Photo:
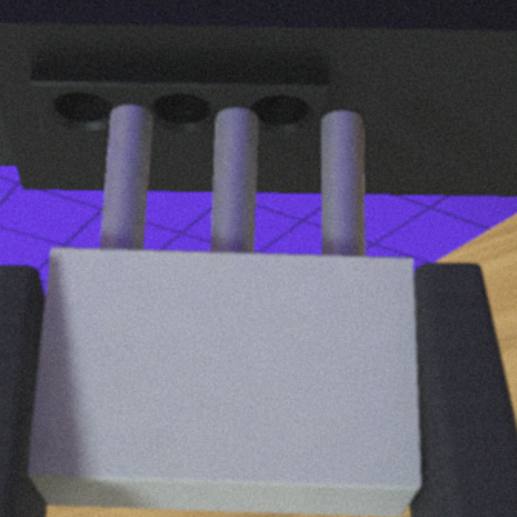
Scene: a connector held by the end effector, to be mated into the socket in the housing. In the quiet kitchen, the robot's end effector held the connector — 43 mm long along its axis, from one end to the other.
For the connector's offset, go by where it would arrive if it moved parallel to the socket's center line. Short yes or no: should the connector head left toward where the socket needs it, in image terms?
Yes
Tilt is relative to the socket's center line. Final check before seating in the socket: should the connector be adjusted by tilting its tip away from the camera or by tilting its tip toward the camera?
It should be adjusted by tilting its tip 4° away from the camera.
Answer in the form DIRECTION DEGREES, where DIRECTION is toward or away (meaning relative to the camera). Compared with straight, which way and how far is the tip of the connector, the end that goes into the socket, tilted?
toward 4
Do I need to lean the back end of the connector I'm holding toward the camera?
Yes.
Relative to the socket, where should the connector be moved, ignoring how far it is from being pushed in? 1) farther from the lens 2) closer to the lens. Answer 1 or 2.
1
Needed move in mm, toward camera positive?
-7 mm
